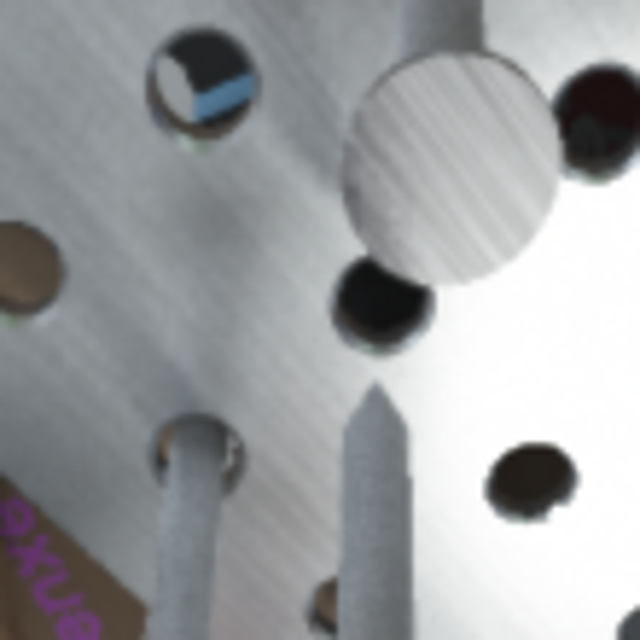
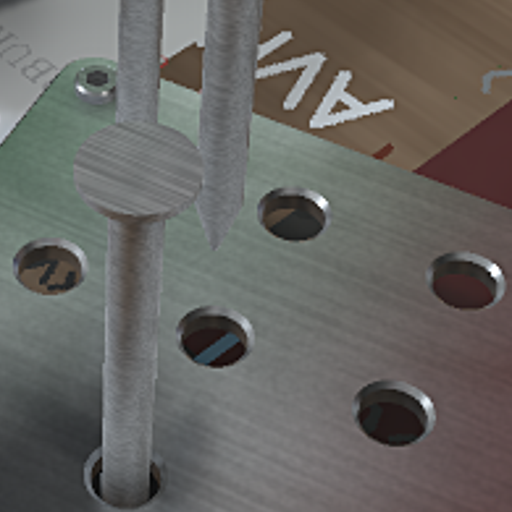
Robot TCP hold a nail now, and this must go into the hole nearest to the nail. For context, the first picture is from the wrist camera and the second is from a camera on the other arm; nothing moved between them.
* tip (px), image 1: (376, 385)
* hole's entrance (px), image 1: (382, 305)
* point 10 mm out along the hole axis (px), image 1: (383, 373)
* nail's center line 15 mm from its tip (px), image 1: (376, 504)
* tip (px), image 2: (214, 248)
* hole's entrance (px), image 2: (215, 336)
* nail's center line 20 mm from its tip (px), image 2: (226, 103)
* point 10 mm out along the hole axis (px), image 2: (221, 275)
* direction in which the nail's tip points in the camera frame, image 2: [0.05, 0.66, 0.75]
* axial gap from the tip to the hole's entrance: 13.3 mm
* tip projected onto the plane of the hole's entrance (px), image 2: (206, 331)
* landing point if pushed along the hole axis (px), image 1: (375, 294)
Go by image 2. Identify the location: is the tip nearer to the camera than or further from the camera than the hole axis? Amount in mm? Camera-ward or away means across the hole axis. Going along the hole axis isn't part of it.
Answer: further, 0.5 mm
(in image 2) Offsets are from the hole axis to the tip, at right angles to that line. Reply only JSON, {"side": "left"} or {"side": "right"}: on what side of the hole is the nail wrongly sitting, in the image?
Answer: {"side": "left"}
